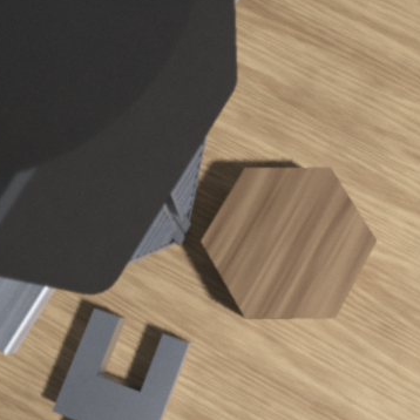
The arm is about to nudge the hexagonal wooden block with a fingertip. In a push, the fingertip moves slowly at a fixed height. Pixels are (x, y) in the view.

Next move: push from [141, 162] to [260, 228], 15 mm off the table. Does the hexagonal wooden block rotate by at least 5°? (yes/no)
no
